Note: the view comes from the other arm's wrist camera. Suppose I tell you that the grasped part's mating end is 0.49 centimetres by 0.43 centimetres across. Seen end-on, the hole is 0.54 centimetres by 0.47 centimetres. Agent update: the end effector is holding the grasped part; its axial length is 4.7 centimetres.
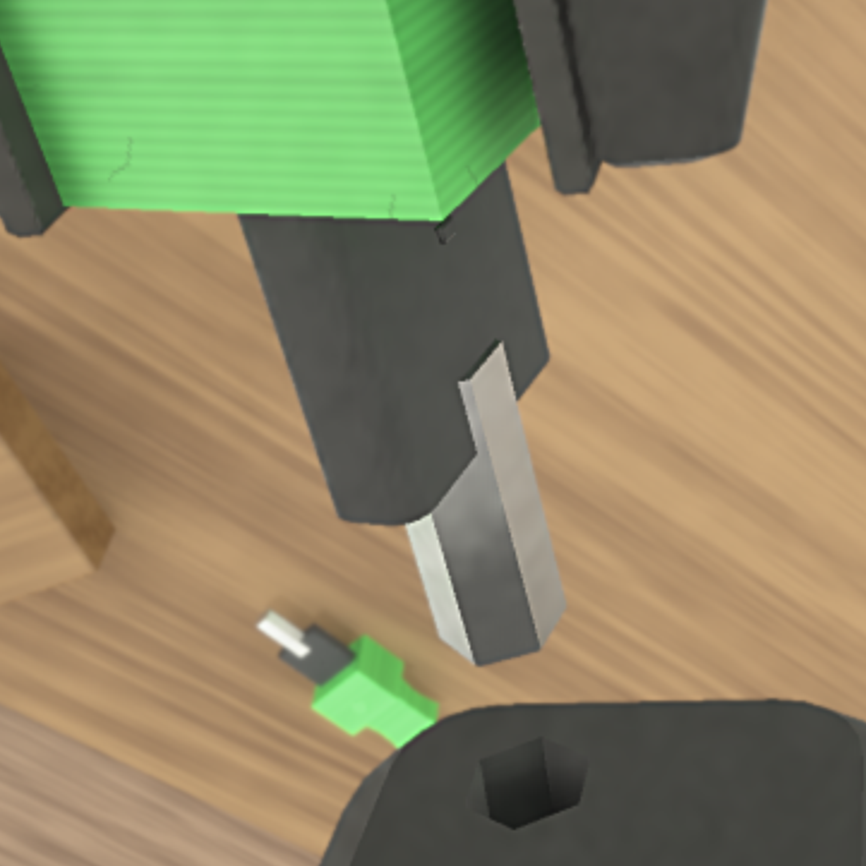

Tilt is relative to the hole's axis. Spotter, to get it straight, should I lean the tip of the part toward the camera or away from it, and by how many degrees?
Toward the camera, 3°
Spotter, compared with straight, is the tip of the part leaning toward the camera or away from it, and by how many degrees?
Away from the camera, 3°
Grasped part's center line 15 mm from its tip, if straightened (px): [450, 278]
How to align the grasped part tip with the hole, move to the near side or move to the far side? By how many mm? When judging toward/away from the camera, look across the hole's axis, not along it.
0.3 mm to the near side
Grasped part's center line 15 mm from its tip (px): [414, 295]
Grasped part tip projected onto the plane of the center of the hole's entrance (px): [529, 775]
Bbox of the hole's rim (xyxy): [465, 739, 589, 827]
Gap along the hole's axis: 7.7 mm
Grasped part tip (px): [505, 625]
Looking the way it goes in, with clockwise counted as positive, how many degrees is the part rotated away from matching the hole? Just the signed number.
+14
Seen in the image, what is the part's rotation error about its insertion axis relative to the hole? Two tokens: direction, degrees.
clockwise 14
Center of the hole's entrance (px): [528, 781]
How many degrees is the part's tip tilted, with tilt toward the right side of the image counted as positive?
5°
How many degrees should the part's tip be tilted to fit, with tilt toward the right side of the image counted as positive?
-5°
